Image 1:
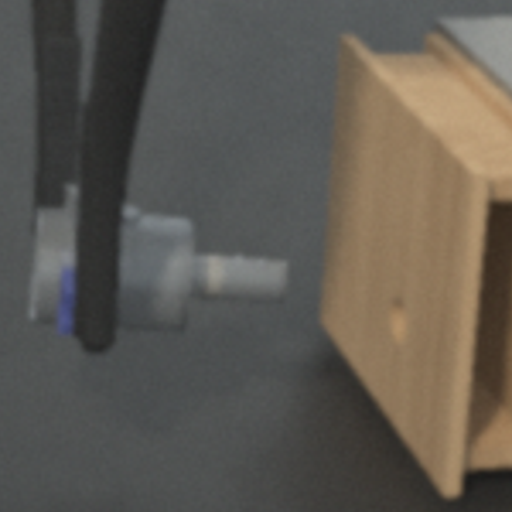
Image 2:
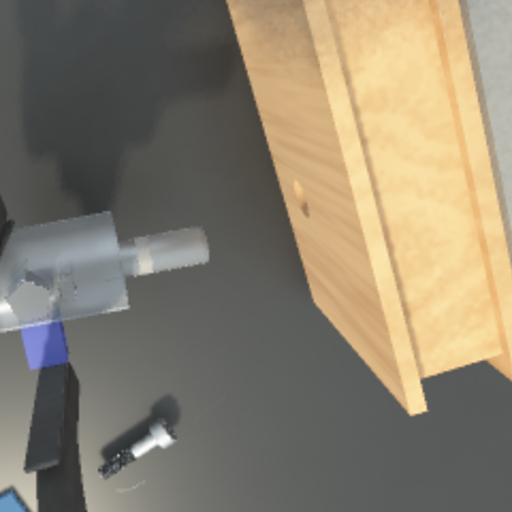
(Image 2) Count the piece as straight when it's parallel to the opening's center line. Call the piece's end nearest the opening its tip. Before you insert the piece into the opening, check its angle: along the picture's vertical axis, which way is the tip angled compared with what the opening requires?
Down
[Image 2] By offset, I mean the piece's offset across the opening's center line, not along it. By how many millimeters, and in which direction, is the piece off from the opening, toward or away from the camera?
6.5 mm toward the camera
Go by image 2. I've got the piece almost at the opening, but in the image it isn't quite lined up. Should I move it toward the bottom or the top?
top
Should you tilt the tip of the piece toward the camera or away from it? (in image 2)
toward
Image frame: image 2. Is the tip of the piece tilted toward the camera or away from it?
away
